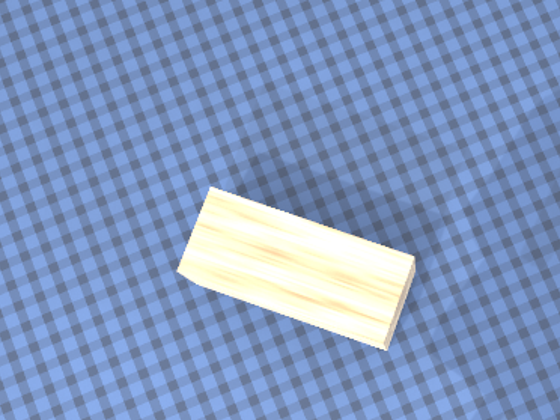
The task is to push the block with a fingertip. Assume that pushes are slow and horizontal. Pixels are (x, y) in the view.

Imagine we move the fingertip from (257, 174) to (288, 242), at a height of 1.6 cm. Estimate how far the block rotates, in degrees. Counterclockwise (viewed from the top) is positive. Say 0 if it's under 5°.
19
